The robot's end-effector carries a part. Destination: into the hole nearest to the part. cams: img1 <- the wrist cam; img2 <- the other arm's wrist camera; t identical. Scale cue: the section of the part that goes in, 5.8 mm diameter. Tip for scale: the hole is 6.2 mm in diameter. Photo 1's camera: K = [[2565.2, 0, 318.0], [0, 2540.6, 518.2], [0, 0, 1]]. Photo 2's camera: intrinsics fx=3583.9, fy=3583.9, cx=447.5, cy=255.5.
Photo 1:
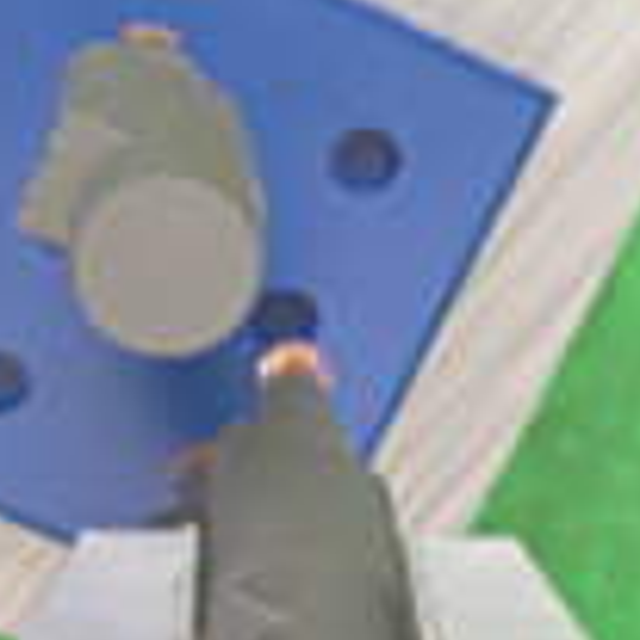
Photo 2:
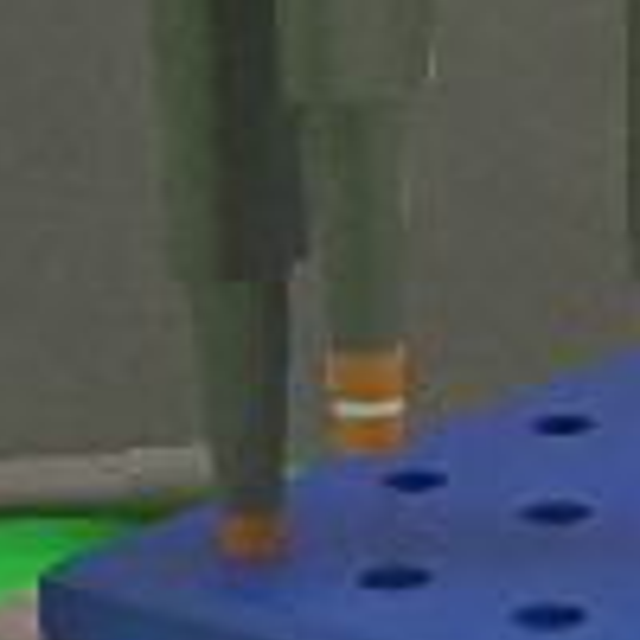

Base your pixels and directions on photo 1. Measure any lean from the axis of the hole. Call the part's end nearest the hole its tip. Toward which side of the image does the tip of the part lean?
Right
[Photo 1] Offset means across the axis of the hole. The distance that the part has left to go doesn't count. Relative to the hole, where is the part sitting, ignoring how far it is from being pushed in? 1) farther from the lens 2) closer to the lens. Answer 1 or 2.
1
